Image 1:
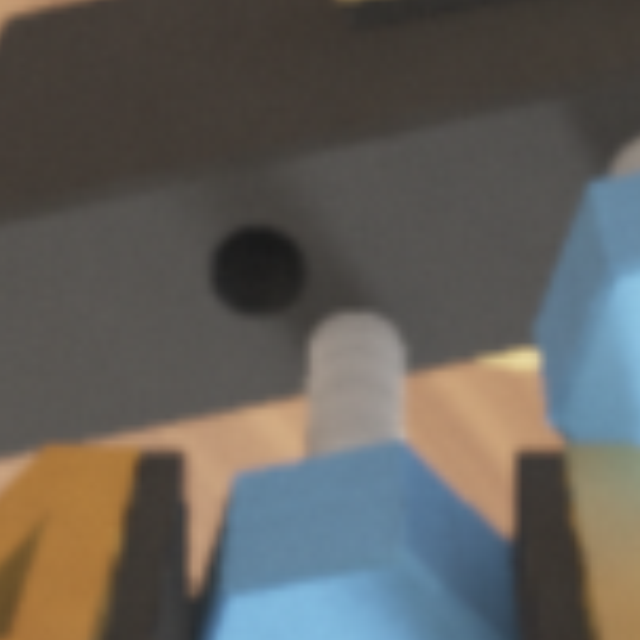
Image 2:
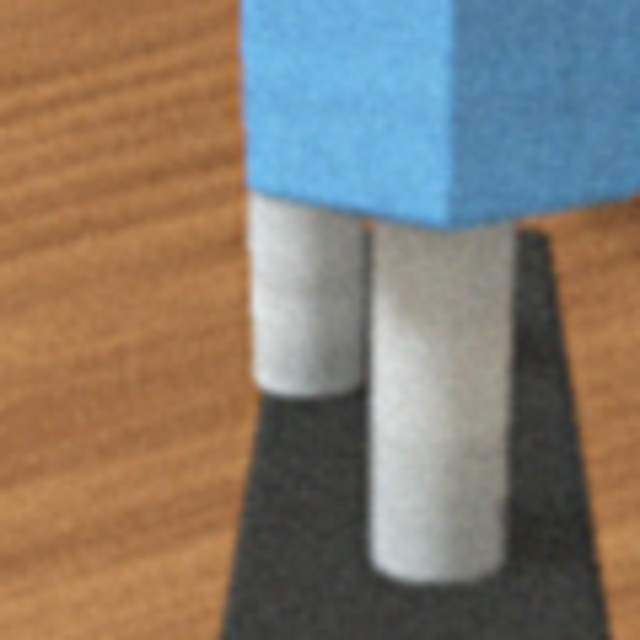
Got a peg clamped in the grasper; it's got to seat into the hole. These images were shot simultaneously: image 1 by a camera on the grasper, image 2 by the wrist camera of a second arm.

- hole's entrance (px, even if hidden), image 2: (436, 345)
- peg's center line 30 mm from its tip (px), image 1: (351, 604)
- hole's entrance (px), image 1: (257, 271)
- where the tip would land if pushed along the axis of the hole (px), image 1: (356, 353)
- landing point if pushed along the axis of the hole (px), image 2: (310, 377)
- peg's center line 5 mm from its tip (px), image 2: (307, 279)
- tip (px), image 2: (310, 374)
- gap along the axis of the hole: 0.2 mm
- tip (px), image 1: (356, 354)
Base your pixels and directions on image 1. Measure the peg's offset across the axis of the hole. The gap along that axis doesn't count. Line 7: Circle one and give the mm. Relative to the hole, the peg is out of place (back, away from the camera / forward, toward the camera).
Back, away from the camera, 4.8 mm
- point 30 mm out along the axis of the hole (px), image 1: (229, 507)
